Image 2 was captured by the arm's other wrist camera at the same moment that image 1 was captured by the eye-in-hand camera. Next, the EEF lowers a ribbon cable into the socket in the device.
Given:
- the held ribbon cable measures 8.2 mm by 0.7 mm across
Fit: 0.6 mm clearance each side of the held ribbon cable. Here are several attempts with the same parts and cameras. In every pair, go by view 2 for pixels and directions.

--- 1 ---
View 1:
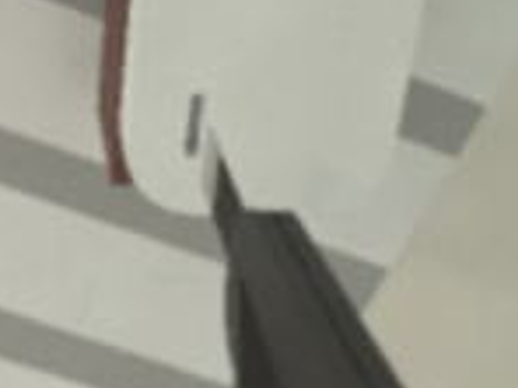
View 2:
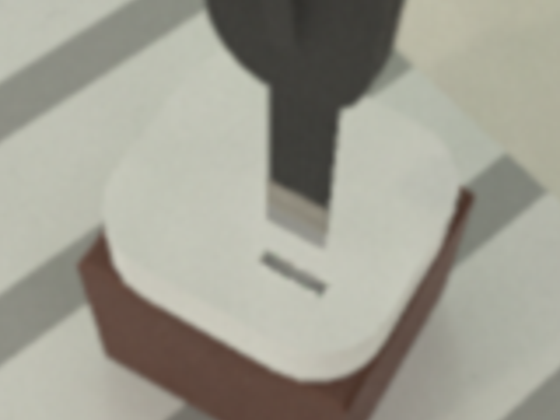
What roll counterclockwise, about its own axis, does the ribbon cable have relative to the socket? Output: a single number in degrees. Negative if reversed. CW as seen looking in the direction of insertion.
0
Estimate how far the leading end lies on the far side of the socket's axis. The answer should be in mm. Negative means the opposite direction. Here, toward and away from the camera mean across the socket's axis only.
0.0
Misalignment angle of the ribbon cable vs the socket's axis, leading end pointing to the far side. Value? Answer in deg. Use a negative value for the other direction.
0
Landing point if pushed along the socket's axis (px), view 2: [294, 272]

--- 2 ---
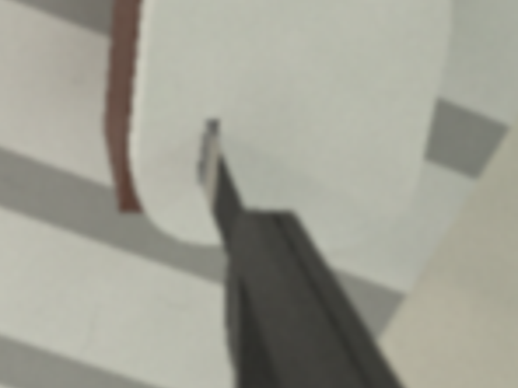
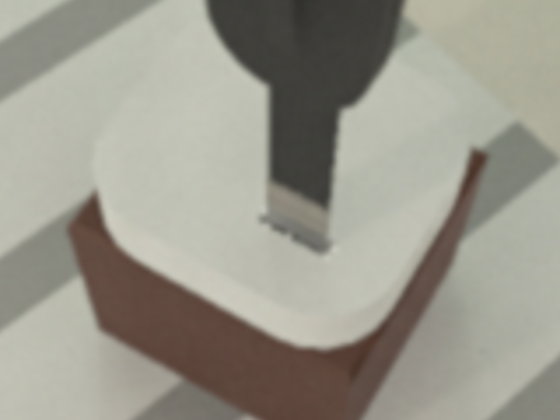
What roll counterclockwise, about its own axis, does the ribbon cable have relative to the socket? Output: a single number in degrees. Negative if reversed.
0
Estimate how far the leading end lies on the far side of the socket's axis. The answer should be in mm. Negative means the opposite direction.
-0.5
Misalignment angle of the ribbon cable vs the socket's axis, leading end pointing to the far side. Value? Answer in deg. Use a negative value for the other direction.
0
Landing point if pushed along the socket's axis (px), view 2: [296, 235]

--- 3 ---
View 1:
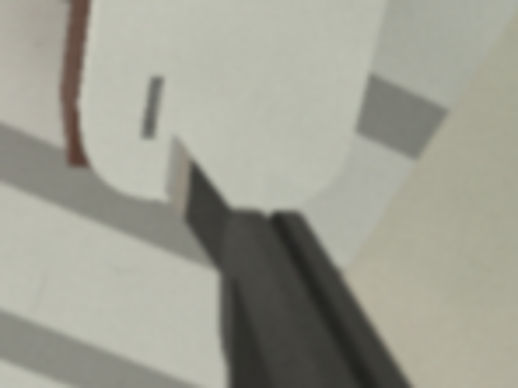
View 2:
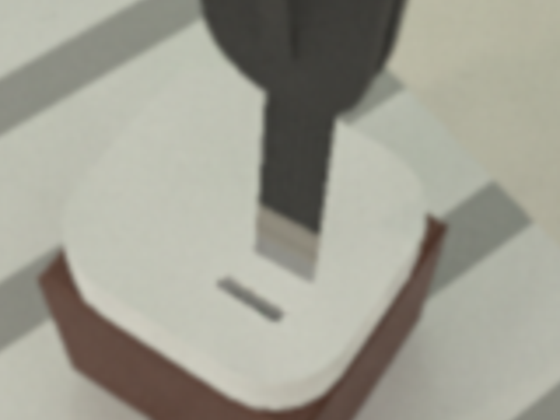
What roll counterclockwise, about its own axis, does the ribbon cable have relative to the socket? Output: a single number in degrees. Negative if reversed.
+2
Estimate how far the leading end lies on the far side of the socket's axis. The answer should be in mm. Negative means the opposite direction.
-0.5
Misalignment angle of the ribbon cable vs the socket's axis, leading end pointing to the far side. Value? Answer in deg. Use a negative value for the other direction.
-7
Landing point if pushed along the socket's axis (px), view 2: [282, 302]
